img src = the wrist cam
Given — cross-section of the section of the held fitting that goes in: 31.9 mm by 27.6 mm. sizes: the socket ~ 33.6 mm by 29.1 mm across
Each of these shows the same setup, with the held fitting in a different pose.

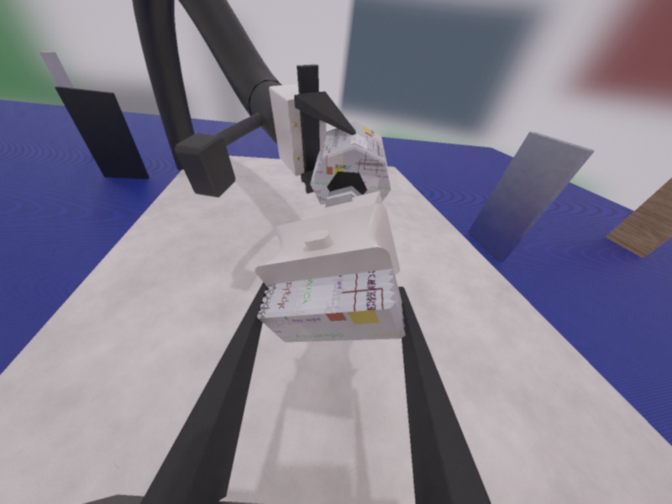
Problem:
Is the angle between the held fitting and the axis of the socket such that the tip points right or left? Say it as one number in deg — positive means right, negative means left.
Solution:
3
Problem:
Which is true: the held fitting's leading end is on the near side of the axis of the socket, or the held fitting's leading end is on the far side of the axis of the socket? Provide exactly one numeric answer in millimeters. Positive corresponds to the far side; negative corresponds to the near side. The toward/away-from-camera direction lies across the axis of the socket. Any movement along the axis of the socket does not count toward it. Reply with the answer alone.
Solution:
-8
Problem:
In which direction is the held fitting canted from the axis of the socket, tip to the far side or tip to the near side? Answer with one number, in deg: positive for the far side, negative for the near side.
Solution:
3
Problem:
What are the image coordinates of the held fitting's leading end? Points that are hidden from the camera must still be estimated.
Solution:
(347, 202)

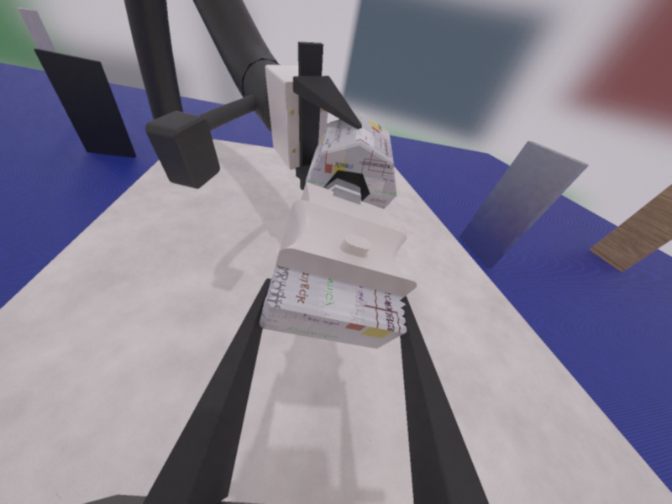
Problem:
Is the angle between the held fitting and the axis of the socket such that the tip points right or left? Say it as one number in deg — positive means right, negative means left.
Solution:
-3
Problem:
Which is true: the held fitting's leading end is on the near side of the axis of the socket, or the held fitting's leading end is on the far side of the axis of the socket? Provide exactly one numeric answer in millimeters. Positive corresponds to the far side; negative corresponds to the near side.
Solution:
-2
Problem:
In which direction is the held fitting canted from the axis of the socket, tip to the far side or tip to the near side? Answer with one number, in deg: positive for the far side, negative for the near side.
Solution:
0
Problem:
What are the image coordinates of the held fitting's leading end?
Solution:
(340, 195)

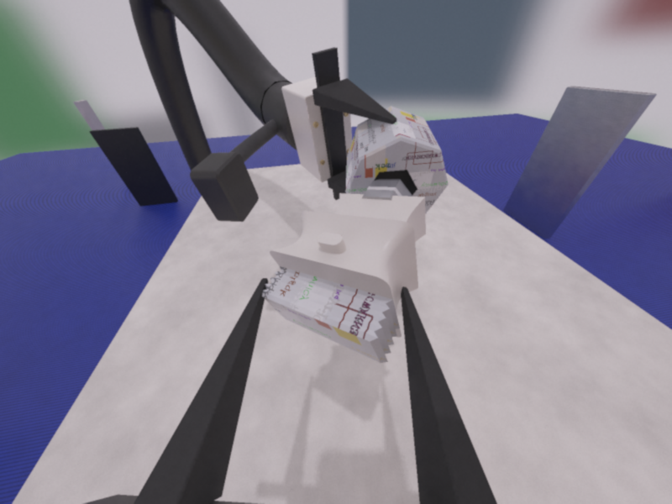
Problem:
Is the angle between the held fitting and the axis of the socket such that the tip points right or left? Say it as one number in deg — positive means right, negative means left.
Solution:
25
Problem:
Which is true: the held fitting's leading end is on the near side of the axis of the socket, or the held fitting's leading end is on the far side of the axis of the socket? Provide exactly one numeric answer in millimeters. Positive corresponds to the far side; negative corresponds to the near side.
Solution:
-2
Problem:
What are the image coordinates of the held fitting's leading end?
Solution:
(391, 195)

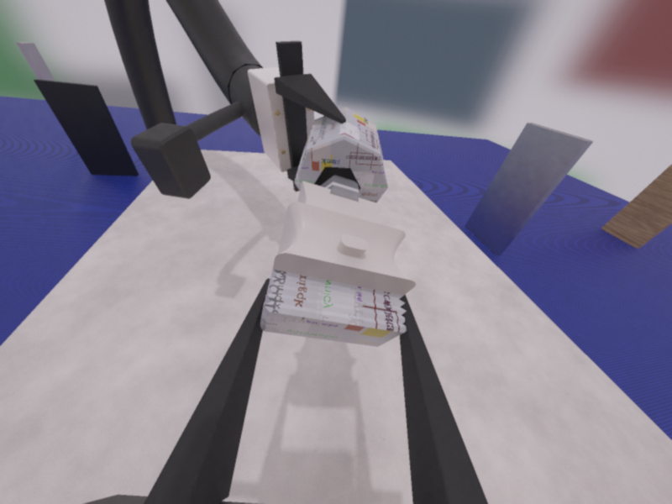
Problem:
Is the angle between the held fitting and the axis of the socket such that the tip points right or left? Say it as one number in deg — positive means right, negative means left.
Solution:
-1
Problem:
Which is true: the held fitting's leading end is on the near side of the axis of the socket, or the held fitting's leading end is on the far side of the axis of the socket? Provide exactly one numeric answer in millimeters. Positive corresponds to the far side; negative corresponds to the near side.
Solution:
-2
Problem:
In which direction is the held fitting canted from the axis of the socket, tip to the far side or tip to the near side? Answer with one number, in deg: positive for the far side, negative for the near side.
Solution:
-2
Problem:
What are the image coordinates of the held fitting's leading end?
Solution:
(338, 191)

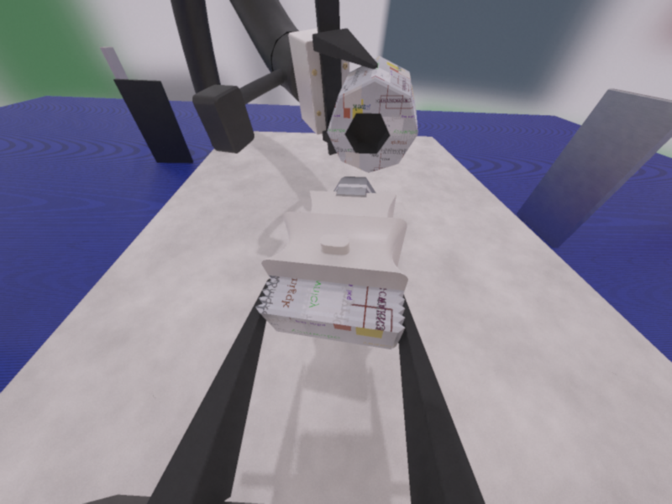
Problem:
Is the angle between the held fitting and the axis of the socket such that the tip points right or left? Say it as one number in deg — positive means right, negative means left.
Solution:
0
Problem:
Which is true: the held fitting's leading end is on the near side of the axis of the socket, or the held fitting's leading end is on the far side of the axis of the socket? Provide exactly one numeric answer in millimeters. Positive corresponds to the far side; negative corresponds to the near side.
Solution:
15
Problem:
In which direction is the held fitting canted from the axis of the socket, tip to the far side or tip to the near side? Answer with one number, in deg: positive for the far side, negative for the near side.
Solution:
0
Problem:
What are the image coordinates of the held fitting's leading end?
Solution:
(355, 191)
